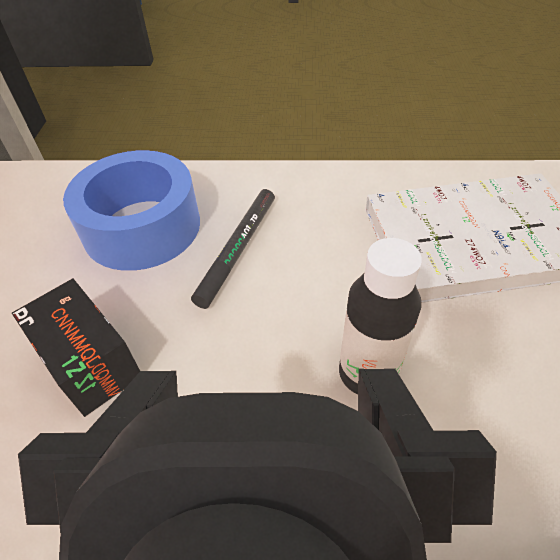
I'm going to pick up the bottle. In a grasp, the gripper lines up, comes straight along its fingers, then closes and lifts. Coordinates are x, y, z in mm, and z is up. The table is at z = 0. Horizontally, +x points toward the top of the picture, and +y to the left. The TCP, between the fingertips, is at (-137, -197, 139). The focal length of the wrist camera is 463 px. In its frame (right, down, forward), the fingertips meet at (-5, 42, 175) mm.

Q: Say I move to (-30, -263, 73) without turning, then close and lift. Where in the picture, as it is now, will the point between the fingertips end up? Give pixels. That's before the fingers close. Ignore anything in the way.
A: (379, 282)

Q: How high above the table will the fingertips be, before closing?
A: 73 mm

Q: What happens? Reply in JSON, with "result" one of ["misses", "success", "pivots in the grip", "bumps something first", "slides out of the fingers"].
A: {"result": "success"}
